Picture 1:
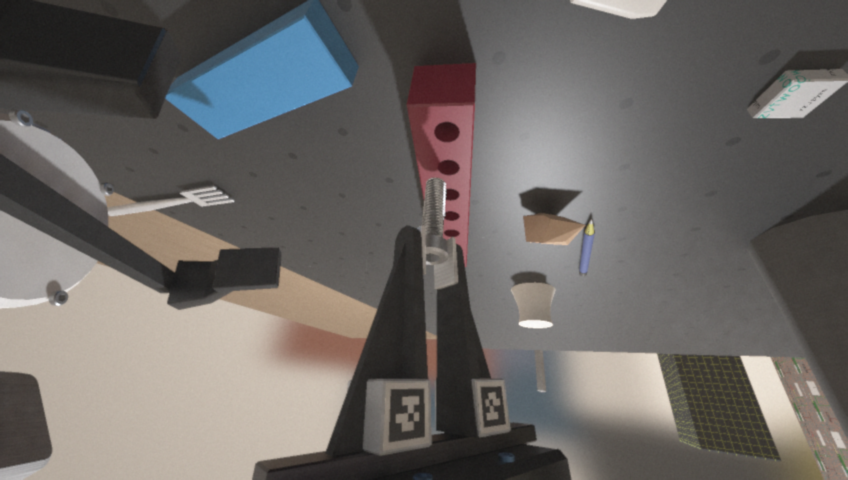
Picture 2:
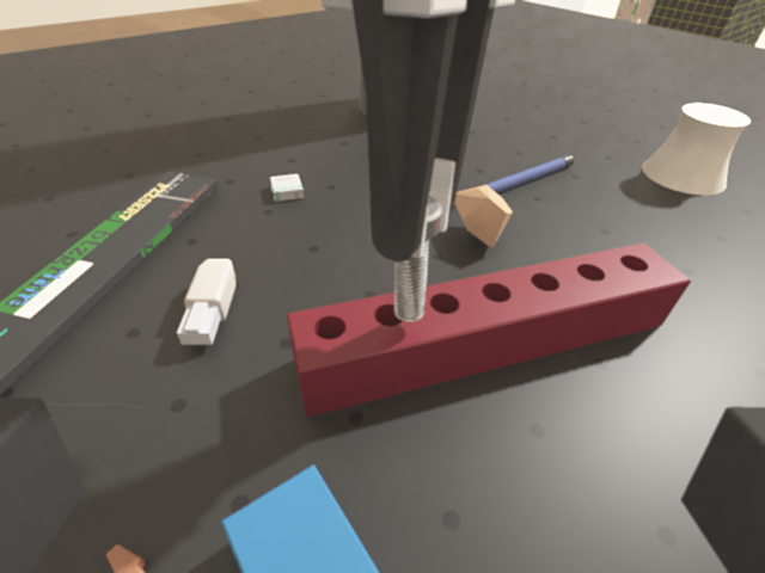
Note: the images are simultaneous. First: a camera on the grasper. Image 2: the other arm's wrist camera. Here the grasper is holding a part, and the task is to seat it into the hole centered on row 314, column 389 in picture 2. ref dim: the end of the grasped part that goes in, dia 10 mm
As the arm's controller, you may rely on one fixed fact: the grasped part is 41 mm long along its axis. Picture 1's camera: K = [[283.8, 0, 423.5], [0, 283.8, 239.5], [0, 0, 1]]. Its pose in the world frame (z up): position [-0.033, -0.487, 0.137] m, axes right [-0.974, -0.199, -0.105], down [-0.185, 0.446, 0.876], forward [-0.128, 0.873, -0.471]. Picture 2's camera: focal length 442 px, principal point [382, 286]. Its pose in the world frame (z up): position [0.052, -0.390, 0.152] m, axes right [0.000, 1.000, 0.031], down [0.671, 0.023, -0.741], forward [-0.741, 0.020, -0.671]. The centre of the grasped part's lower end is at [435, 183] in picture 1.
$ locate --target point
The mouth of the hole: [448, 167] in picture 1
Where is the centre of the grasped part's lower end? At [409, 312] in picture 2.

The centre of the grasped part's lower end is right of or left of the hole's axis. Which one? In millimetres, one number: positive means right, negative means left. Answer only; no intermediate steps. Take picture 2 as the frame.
+6.7
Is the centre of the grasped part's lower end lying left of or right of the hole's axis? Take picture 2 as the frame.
right
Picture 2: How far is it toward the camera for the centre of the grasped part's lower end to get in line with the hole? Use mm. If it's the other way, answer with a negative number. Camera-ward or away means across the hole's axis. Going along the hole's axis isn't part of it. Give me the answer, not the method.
-3.7
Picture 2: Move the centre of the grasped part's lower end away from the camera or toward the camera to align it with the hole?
away
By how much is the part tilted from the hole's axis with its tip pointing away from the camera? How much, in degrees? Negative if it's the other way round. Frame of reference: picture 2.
-1
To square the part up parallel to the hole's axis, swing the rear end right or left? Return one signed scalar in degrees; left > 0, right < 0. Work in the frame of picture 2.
-2
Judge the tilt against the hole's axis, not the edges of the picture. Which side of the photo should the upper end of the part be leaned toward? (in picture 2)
The right.
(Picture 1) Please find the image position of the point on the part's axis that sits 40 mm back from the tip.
[430, 255]
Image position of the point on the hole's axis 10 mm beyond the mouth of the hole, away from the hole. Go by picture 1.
[447, 183]
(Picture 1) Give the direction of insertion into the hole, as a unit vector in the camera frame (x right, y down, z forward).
[0.10, -0.88, 0.47]
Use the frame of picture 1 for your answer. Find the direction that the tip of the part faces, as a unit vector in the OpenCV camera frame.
[0.08, -0.86, 0.50]
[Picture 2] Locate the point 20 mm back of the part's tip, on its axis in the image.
[411, 265]
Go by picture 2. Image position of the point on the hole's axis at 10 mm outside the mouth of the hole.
[390, 294]
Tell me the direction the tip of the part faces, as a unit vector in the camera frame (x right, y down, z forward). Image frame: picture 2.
[0.01, 0.75, 0.66]
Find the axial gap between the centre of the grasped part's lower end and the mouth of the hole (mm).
5.9 mm
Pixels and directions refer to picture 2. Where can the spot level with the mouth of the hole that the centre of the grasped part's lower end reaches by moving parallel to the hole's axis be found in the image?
[407, 324]
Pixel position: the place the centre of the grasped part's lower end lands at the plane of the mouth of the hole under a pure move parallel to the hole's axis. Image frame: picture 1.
[436, 174]
